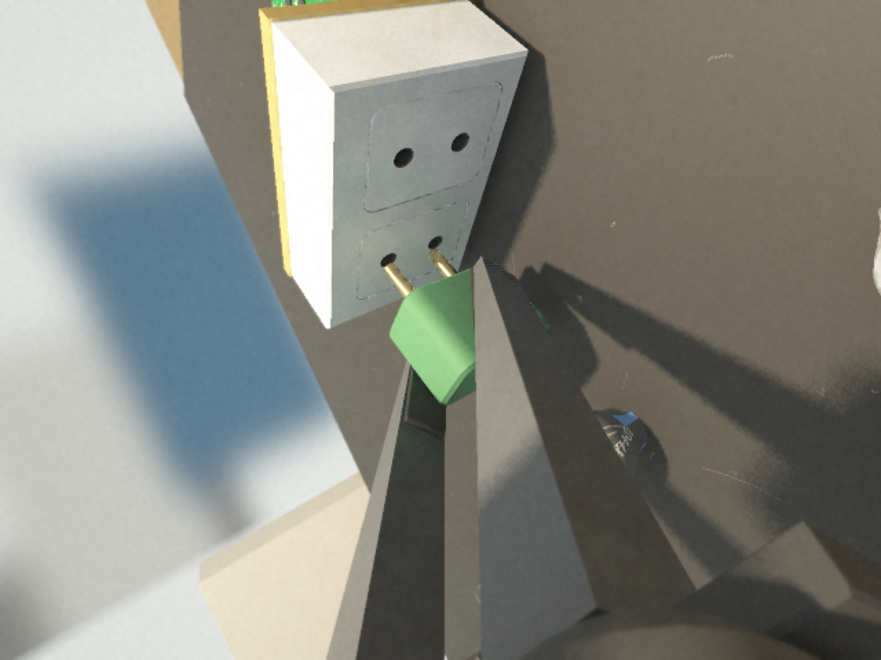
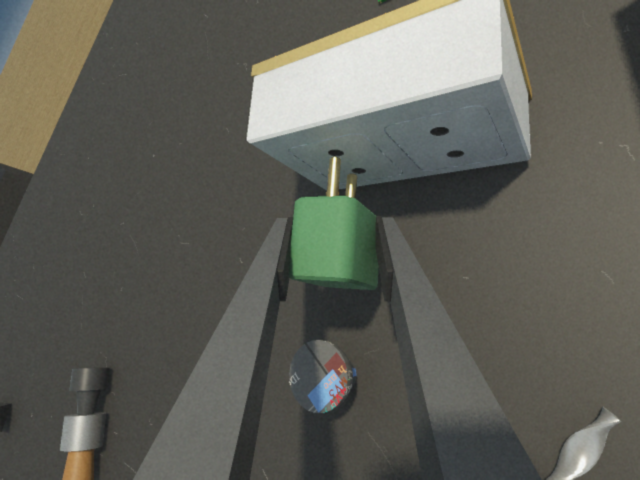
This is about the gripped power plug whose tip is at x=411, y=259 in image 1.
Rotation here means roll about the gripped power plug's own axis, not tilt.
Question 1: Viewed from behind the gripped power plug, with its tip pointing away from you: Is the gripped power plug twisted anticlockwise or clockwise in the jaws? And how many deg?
Anticlockwise, 22°
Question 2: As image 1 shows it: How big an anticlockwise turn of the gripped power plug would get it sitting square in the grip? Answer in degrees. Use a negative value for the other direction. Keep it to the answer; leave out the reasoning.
-22
